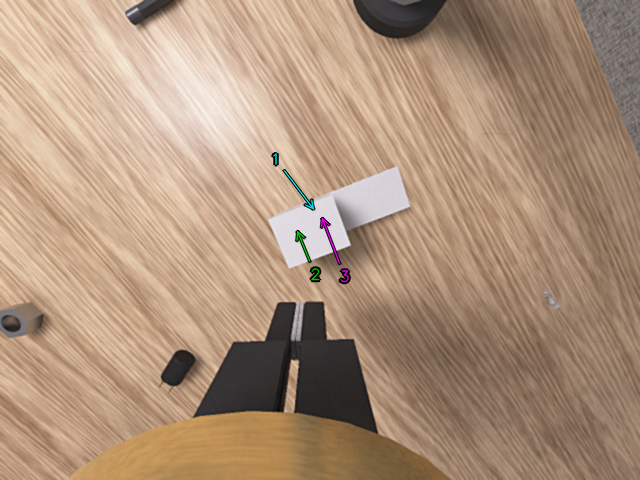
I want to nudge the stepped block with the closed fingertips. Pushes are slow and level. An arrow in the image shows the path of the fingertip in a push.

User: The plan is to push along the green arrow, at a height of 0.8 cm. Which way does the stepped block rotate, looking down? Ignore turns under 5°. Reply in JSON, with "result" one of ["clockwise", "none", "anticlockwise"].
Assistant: {"result": "clockwise"}
